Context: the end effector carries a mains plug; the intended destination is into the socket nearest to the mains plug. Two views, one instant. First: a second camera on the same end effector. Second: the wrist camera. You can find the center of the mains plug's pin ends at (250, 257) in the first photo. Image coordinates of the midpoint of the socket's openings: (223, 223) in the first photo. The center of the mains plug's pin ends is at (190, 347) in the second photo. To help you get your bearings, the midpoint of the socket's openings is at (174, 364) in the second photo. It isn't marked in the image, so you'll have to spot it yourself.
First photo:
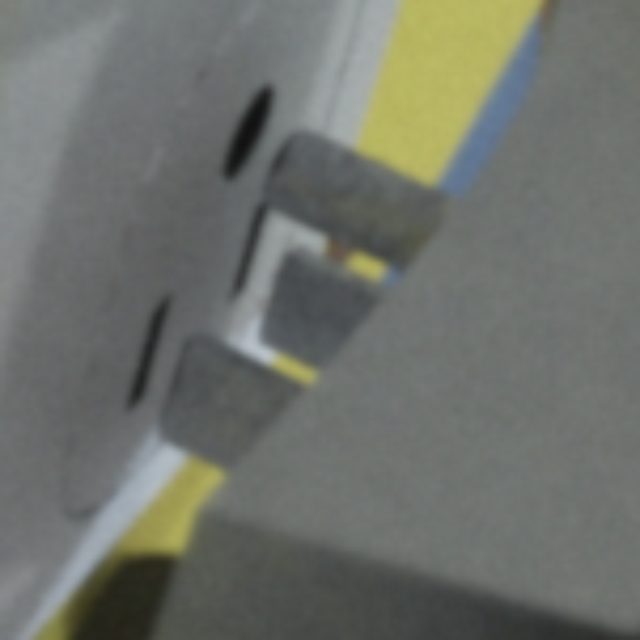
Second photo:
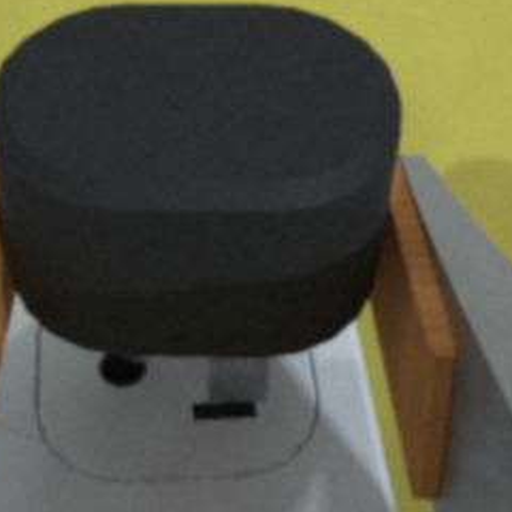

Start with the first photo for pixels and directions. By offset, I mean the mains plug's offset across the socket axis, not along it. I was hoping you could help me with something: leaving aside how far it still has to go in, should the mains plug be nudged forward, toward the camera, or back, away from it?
forward
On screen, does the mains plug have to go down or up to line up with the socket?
Up
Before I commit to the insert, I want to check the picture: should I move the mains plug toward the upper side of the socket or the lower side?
Move it toward the upper side in the picture.
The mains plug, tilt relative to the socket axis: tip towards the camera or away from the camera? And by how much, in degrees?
1° away
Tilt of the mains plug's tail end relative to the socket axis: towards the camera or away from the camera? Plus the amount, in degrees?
1° towards
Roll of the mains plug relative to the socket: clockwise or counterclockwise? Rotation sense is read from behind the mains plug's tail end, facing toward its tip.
clockwise
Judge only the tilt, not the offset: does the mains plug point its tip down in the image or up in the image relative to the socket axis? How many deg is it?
1° up
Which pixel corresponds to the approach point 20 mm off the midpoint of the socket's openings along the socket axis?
(565, 383)
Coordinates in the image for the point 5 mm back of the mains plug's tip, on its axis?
(333, 297)
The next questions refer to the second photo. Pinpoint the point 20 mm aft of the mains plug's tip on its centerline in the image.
(191, 234)
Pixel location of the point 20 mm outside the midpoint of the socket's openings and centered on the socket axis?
(173, 250)
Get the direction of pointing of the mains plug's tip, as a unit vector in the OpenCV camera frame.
[0.04, 0.71, 0.70]
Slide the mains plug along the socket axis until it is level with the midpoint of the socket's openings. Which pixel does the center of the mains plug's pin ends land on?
(190, 356)
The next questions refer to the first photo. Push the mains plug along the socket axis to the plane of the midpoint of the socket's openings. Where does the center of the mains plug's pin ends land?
(222, 244)
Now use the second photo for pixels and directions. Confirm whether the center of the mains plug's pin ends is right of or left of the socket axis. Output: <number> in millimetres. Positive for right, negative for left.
2
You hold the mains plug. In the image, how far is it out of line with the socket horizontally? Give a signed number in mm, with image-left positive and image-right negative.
-2 mm
